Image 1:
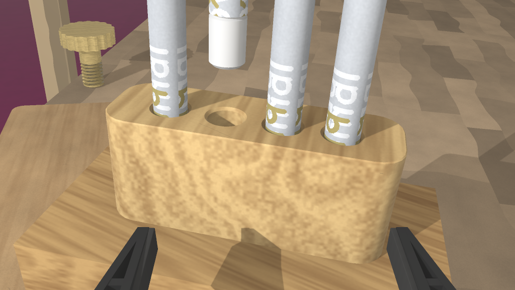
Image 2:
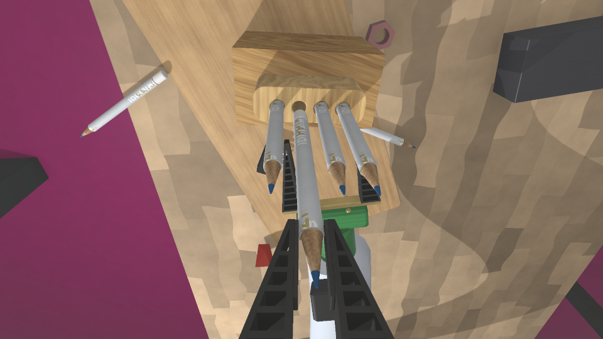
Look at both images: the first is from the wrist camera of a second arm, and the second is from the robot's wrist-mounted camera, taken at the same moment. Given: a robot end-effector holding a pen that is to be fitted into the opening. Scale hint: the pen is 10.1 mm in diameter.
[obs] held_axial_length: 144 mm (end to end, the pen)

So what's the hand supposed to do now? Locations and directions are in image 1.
It's lined up and straight, so push it straight in.
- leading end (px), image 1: [226, 64]
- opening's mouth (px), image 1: [225, 116]
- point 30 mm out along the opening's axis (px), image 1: [228, 14]
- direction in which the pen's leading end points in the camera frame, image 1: [-0.06, 0.86, 0.51]
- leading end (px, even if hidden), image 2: [299, 115]
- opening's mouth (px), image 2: [299, 107]
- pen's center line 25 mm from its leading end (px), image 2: [301, 130]
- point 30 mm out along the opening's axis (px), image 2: [300, 123]
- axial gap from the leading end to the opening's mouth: 16 mm
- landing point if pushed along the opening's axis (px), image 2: [299, 107]
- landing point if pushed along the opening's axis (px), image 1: [225, 115]
